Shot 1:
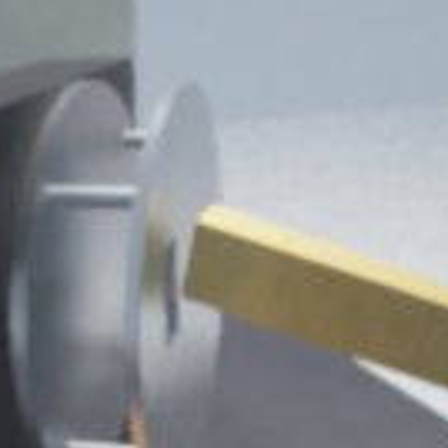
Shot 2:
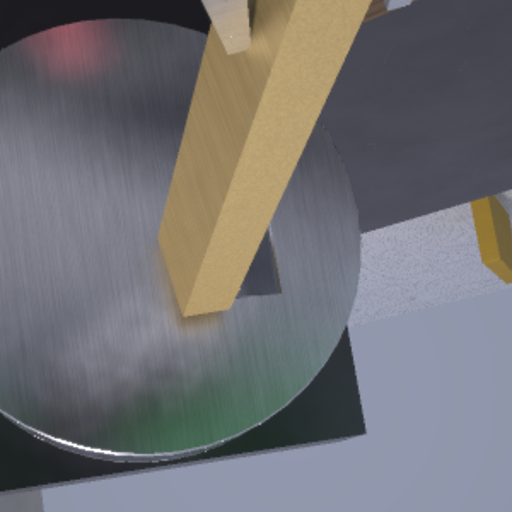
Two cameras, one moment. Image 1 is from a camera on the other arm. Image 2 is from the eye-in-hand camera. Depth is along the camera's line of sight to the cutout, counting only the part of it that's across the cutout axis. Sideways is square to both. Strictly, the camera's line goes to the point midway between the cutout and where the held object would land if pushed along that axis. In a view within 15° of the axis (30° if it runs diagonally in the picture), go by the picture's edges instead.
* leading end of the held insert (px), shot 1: (194, 250)
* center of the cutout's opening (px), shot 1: (171, 294)
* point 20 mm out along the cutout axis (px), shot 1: (251, 298)
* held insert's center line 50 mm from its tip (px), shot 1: (378, 313)
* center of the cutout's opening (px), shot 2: (243, 246)
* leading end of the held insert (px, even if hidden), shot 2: (192, 274)
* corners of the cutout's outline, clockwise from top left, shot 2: (205, 200), (263, 196), (279, 291), (221, 298)
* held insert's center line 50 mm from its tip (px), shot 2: (240, 138)
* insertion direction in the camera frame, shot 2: [-0.22, 0.14, 0.97]
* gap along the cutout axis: 3.3 mm
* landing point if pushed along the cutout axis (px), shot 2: (191, 278)
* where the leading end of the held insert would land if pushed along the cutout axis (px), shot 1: (182, 250)
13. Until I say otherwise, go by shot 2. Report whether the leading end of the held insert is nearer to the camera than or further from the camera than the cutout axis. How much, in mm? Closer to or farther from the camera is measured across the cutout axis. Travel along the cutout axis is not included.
nearer, 13.3 mm
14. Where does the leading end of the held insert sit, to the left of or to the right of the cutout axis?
left
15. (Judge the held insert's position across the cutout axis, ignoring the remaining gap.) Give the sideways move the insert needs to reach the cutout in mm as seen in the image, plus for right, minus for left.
+8.6 mm
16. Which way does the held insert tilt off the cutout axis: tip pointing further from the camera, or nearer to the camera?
nearer
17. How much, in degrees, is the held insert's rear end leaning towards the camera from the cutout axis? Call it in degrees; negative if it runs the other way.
-16
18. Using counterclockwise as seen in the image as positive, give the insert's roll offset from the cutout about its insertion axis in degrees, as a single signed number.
6
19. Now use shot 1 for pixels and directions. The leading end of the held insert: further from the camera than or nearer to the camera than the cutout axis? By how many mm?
further, 11.1 mm
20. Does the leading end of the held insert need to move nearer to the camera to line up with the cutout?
yes
